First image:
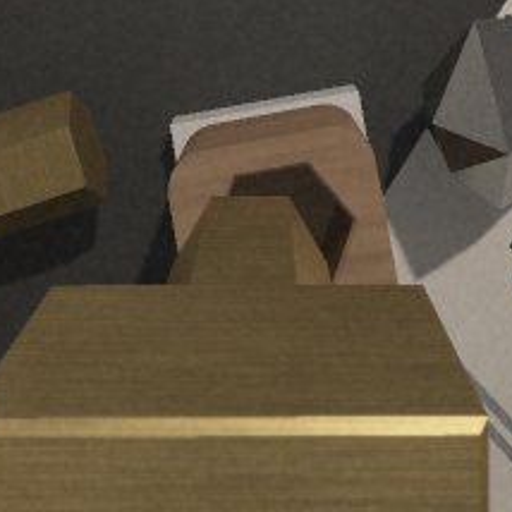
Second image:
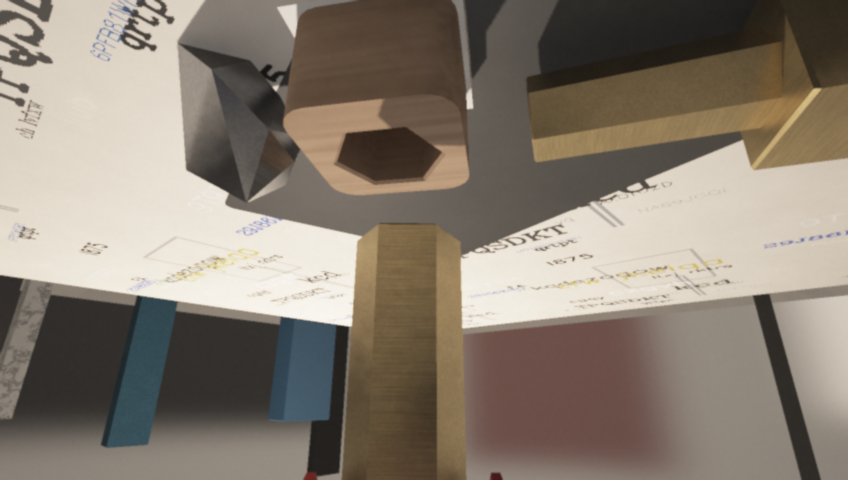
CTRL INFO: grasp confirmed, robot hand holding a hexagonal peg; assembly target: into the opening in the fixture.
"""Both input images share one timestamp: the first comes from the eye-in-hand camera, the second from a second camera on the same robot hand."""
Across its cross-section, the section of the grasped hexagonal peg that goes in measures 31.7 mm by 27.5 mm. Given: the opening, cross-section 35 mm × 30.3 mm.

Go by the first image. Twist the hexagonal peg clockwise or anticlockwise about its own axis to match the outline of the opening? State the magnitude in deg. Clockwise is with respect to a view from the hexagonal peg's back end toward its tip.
anticlockwise, 10°
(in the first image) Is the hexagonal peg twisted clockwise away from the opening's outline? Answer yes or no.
Yes
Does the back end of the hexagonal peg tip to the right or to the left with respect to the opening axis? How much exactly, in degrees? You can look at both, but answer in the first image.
0°
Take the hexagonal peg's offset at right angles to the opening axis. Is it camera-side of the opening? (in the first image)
Yes.
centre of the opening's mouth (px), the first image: (281, 235)
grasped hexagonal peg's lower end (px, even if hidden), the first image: (250, 262)
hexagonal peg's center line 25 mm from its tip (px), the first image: (247, 310)
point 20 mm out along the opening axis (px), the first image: (283, 264)
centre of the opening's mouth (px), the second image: (388, 159)
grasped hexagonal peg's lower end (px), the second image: (408, 239)
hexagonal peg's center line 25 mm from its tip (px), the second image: (407, 321)
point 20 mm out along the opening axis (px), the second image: (386, 216)
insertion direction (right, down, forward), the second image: [0.01, -0.94, 0.33]
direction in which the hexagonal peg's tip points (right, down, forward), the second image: [0.01, -0.94, 0.33]
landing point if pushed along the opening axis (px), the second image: (410, 164)
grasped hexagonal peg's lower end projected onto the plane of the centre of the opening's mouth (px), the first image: (252, 224)
